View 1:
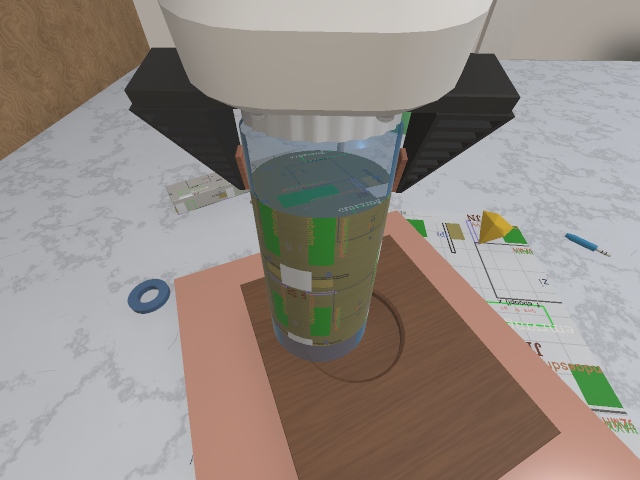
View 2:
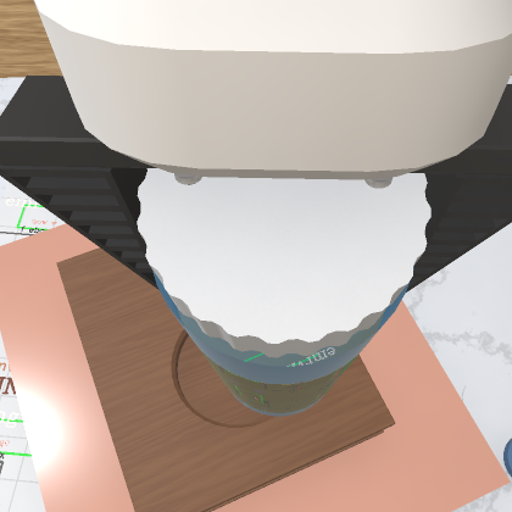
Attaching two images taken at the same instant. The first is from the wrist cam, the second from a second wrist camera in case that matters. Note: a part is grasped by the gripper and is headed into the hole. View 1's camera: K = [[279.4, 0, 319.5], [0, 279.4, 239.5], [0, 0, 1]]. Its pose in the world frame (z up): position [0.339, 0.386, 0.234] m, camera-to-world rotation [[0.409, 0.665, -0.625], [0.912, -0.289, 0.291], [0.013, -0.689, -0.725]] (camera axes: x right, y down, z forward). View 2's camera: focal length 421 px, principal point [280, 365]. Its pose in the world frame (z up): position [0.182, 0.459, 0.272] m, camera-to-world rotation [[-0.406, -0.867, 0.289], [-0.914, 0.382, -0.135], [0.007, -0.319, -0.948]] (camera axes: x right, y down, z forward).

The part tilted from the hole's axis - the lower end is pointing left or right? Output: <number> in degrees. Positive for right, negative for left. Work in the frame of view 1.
1
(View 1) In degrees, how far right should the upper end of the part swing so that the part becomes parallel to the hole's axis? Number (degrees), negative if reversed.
1
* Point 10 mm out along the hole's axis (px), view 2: [236, 355]
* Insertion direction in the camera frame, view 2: [-0.01, 0.32, 0.95]
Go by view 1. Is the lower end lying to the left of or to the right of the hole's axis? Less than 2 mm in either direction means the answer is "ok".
Left
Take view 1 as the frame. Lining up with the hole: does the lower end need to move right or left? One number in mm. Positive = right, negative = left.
23.0
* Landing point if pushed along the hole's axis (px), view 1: [319, 324]
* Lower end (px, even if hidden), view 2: [278, 358]
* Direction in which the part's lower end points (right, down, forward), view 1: [-0.01, 0.77, 0.64]
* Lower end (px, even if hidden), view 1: [319, 319]
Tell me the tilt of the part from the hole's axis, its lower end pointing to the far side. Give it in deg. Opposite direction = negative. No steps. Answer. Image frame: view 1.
-7
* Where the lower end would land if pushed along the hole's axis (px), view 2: [278, 363]
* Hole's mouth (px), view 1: [351, 326]
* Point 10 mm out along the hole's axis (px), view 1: [352, 319]
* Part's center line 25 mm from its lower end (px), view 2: [279, 347]
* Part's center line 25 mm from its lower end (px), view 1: [319, 296]
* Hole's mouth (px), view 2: [238, 361]
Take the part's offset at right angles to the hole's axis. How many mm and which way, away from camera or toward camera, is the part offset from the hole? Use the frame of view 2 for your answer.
4.2 mm toward the camera.
